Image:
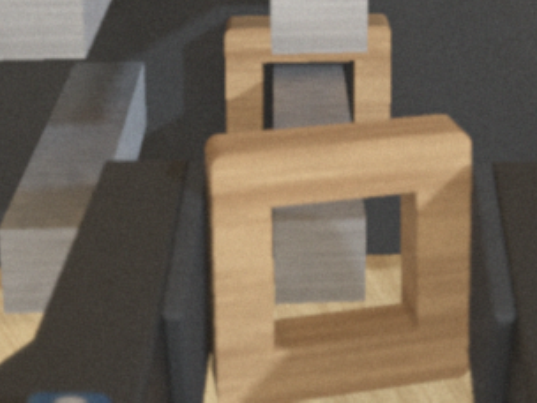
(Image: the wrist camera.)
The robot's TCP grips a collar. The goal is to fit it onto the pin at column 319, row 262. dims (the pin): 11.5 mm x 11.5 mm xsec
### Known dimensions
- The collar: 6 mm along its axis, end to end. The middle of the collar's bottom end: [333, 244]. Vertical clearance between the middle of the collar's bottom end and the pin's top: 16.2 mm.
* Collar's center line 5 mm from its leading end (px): [343, 264]
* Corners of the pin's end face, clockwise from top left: [273, 221], [365, 218], [365, 301], [274, 304]
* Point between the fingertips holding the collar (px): [339, 232]
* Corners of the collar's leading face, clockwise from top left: [204, 135], [451, 112], [451, 345], [211, 380]
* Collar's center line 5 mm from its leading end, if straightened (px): [335, 270]
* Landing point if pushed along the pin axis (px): [326, 173]

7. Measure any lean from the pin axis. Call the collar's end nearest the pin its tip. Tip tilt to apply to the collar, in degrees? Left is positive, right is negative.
-10°

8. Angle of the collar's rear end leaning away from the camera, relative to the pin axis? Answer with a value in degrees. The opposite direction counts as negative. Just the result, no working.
-5

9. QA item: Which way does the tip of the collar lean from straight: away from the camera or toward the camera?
The tip leans 5° away from the camera.

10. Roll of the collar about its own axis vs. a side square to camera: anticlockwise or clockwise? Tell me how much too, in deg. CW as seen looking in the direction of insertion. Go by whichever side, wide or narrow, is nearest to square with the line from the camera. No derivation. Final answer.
Clockwise, 25°

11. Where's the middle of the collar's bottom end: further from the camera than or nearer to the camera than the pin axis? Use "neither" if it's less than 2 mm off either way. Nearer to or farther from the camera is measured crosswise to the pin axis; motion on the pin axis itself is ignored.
Nearer

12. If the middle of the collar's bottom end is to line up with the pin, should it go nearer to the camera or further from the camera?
Further

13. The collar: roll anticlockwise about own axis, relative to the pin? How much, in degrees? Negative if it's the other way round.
0

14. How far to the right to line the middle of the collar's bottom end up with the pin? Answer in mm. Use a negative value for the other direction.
-1.7
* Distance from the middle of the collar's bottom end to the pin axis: 12.0 mm
